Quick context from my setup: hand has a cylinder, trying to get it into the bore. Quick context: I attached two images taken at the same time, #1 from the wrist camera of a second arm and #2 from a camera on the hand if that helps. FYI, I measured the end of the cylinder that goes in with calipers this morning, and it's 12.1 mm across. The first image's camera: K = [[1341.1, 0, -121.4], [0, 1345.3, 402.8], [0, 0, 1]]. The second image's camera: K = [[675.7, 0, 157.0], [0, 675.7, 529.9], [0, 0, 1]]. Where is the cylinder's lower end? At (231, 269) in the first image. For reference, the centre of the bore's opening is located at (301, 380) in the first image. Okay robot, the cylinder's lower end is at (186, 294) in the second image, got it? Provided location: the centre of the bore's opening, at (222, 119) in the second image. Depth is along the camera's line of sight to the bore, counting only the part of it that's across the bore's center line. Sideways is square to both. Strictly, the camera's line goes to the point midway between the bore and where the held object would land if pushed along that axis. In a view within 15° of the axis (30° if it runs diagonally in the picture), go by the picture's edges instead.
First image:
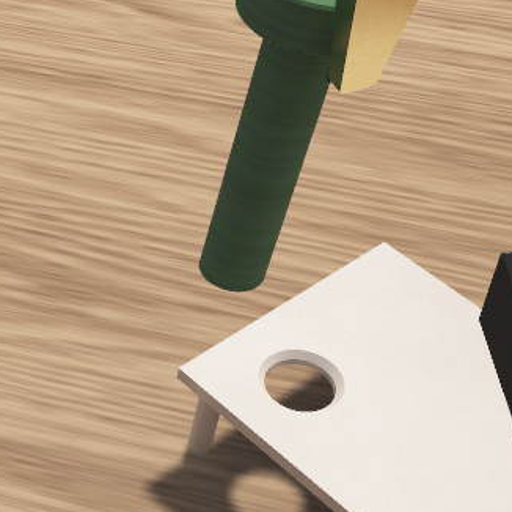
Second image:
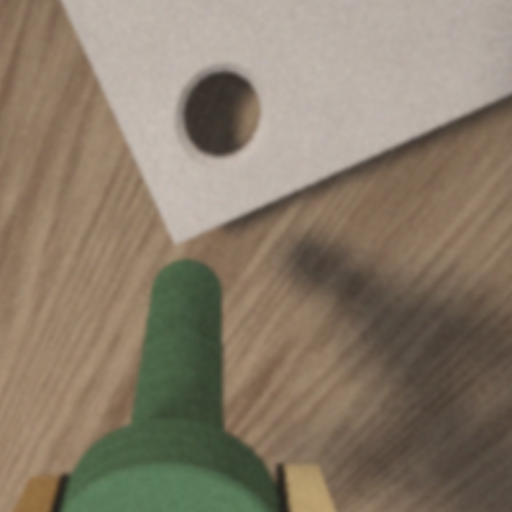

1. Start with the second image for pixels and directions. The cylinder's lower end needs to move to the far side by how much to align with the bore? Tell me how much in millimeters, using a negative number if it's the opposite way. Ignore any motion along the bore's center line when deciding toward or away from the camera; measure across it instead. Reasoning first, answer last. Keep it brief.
The second image: tip at (186, 294), bore at (222, 119)
The first image: tip at (231, 269), bore at (301, 380)
Let g be the gap along the axis, d the offset away from the second image's camera, and s the offset to the right in the second image
s ≈ -5.7 mm
In the second image it looks 24.8 mm out along the axis: 0.28 g + 0.96 d + 0.07 s = 24.8
In the first image it looks 16.0 mm out along the axis: 0.69 g - 0.43 d - 0.58 s = 16.0
Solving: g = 29.4 mm, d = 17.7 mm
Answer: -17.7
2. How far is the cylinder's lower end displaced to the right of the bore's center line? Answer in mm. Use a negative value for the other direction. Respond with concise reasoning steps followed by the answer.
Tip at (186, 294), bore at (222, 119)
Gap along the axis ≈ 29.2 mm
Pushed straight in, it lands at (190, 221)
Its miss has a component of 30.5 px left
Scale that way ≈ 5.31 px/mm
Offset = 30.5 / 5.31 = 5.7 mm
Answer: -5.7
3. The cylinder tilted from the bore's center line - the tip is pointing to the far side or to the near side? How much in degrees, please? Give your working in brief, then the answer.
Tip at (186, 294)
50 mm back along its center line: (173, 484)
If it were straight, that would be at (176, 502)
The difference has a component of 18.1 px to the near side
At about 6.11 px/mm, that's 18.1 / 6.11 = 3.0 mm
Its rear end leans asin(3.0 / 50) = 3° that way, so its tip points to the far side
Answer: Far side, 3°
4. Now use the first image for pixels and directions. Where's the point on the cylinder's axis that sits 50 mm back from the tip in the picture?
(305, 32)
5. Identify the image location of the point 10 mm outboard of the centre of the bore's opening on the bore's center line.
(312, 346)
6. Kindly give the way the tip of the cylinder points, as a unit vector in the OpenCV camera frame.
[-0.03, 0.67, 0.75]
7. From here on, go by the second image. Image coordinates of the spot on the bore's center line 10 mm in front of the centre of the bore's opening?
(222, 138)
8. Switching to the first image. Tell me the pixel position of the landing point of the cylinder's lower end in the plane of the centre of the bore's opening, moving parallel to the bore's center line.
(206, 375)
